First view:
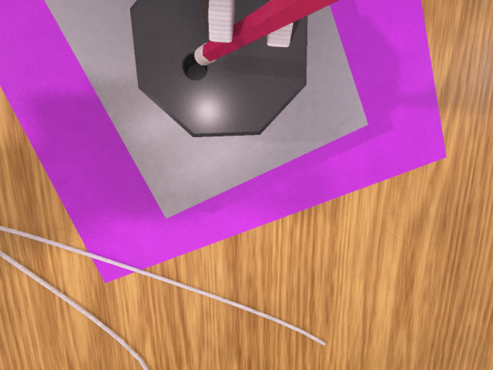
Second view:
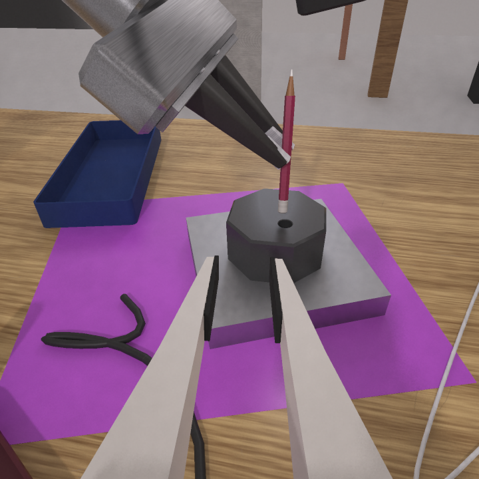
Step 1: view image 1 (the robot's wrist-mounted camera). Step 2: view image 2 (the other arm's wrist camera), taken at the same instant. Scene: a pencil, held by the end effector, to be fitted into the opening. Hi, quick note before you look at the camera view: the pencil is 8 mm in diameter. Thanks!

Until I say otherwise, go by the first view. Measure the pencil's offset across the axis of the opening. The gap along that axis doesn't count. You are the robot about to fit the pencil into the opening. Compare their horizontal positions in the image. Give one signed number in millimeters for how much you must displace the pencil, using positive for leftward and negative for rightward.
+3.7 mm

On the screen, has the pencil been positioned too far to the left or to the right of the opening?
It has been positioned too far to the right.

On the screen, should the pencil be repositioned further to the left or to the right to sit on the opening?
It should be repositioned further to the left.

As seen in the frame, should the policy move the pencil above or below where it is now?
Below

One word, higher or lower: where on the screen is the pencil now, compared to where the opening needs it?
higher

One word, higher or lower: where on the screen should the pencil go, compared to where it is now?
lower

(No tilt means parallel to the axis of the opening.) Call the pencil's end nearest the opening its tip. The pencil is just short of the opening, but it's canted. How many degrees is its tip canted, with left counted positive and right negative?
+19°

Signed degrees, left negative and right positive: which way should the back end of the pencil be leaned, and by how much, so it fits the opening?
-19°
